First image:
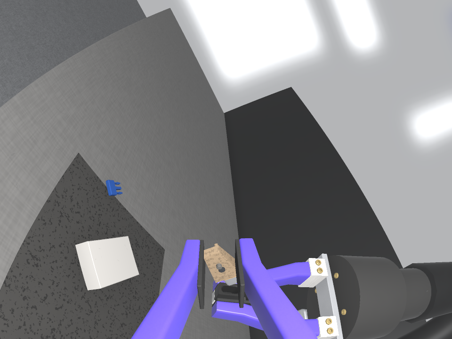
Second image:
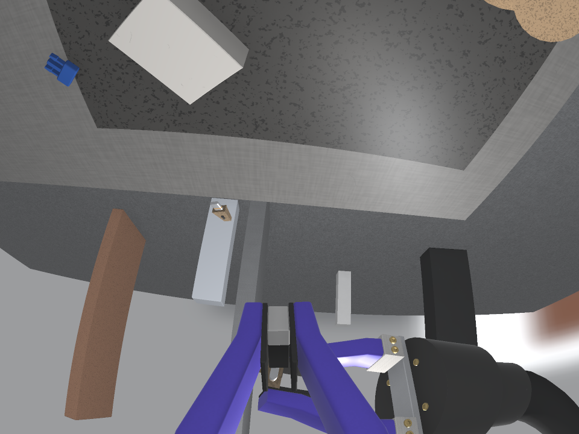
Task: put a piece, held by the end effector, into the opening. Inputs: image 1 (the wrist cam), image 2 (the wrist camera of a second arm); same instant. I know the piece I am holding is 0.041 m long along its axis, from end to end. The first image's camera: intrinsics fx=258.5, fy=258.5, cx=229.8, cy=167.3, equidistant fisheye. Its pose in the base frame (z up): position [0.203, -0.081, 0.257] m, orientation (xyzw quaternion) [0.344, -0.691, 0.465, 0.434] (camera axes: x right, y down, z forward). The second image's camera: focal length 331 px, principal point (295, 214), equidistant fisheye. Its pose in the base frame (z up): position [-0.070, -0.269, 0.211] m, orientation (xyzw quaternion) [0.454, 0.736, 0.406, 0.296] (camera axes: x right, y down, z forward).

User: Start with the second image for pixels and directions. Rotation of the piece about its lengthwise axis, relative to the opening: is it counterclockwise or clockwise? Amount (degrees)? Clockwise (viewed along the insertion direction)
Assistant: counterclockwise, 11.3°

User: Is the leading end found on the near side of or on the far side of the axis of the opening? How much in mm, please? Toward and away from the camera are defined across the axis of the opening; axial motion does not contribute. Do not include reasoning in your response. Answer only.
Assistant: 0.0 mm

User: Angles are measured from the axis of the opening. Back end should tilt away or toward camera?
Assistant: toward

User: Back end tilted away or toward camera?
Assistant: away

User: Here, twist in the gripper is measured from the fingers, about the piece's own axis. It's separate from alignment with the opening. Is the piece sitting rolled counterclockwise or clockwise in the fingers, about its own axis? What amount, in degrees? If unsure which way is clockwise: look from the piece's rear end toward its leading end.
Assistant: counterclockwise, 7.5°

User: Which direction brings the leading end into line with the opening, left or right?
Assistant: right

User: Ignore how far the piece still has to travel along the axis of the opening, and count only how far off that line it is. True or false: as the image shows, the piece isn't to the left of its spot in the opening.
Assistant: False
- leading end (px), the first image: (234, 281)
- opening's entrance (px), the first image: (230, 289)
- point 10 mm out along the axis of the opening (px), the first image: (234, 284)
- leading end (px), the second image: (275, 368)
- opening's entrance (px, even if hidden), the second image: (278, 354)
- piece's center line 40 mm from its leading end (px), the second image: (272, 374)
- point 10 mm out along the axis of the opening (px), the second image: (279, 368)
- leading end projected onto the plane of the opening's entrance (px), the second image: (274, 355)
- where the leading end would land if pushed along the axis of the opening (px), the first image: (230, 286)

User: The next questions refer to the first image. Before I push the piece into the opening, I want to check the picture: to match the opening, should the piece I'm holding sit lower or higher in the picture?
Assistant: lower

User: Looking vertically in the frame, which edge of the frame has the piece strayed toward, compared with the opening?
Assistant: The top edge

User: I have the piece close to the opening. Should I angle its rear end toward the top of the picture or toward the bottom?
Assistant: Bottom

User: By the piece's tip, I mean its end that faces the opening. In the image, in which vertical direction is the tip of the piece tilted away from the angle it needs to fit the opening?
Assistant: Down
